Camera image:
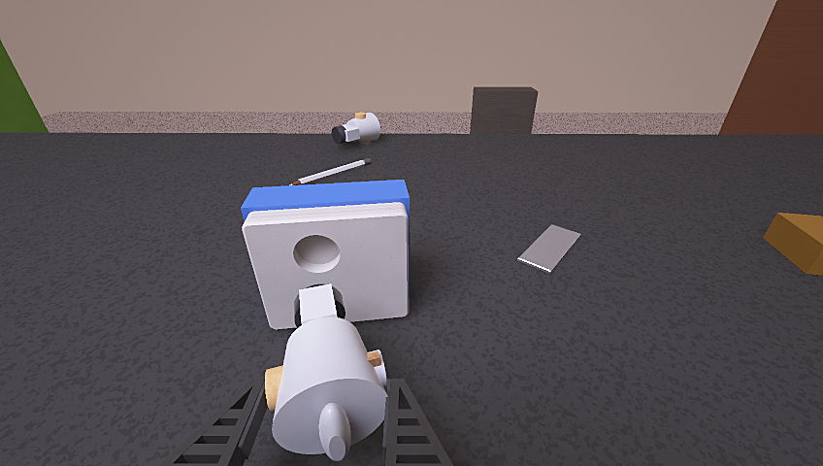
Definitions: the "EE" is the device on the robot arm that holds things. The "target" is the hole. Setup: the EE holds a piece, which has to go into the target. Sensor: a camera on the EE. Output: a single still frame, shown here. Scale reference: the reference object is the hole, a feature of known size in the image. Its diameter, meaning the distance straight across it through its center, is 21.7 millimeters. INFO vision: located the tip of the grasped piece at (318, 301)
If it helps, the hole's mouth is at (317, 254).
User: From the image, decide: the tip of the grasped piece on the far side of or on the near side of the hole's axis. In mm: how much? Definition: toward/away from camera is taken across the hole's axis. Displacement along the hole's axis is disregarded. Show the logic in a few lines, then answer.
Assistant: Leading end at (318, 301), hole at (317, 254)
Gap along the axis ≈ 19.1 mm
Pushed straight in, it lands at (321, 275)
Its miss has a component of 20.5 px to the far side
Scale that way ≈ 1.67 px/mm
Offset = 20.5 / 1.67 = 12.3 mm
Answer: far side, 12.3 mm
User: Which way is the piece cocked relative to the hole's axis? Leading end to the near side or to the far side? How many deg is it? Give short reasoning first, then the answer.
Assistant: Leading end at (318, 301)
50 mm back along its center line: (331, 399)
If it were straight, that would be at (305, 405)
The difference has a component of 4.0 px to the near side
At about 1.91 px/mm, that's 4.0 / 1.91 = 2.1 mm
Its rear end leans asin(2.1 / 50) = 2° that way, so its leading end points to the far side
Answer: far side, 2°
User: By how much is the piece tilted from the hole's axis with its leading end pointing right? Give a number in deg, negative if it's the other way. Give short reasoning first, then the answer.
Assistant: Leading end at (318, 301)
50 mm back along its center line: (331, 399)
If it were straight, that would be at (305, 405)
The difference has a component of 25.1 px right
At about 3.09 px/mm, that's 25.1 / 3.09 = 8.1 mm
Its rear end leans asin(8.1 / 50) = 9° that way, so its leading end points left
Answer: -9
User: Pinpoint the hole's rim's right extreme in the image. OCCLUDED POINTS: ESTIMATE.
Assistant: (340, 257)
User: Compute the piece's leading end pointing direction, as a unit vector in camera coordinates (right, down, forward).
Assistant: [-0.30, -0.49, 0.82]
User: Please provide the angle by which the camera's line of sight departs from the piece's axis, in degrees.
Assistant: 41°
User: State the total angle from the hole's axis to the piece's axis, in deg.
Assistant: 10°
